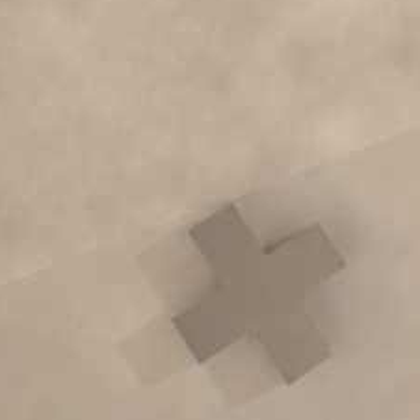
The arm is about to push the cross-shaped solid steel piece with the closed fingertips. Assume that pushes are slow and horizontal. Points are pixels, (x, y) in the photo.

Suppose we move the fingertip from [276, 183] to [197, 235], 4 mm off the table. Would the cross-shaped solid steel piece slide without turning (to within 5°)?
No
